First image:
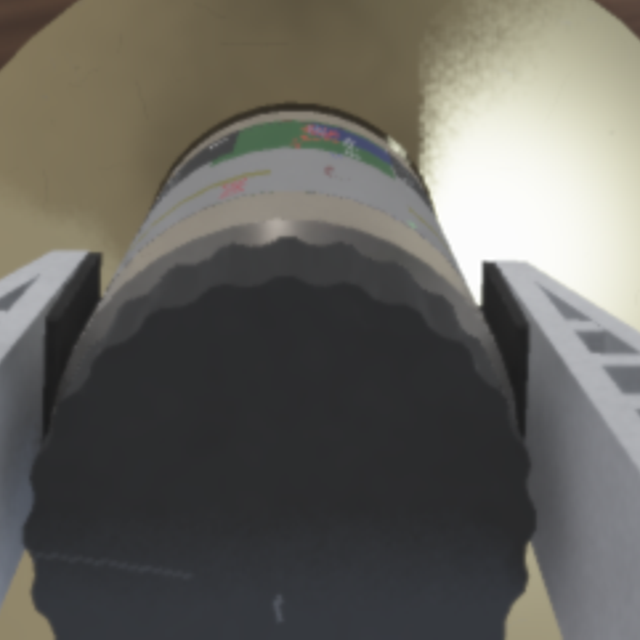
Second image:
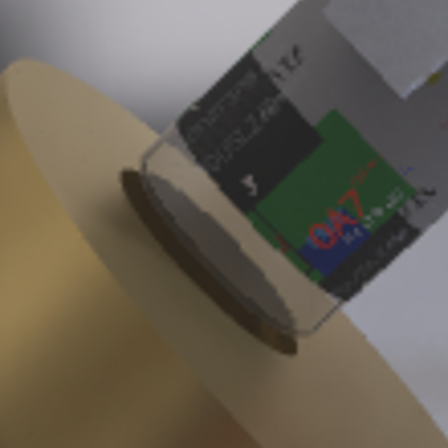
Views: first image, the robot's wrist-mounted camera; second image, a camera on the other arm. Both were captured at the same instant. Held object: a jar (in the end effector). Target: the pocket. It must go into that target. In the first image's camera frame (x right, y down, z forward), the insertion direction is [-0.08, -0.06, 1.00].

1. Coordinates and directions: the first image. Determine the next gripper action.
It's lined up and straight, so push it straight in.
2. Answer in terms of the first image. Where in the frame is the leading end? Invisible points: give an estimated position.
[293, 253]
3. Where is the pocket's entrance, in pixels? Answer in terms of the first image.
[294, 249]
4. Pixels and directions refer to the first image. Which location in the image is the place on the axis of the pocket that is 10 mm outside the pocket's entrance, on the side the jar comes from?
[293, 268]
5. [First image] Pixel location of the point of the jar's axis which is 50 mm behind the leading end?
[289, 382]
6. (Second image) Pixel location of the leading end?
[219, 252]
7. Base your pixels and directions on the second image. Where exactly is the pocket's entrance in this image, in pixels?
[210, 261]
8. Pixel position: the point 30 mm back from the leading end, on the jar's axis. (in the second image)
[352, 125]
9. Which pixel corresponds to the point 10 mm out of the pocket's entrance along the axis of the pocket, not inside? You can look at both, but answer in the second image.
[253, 219]
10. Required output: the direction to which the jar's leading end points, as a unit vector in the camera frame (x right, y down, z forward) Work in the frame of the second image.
[-0.71, 0.67, 0.19]
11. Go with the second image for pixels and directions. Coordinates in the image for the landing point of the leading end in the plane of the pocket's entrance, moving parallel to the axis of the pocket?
[210, 261]
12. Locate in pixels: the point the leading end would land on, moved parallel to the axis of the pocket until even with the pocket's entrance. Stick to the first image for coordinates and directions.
[294, 249]
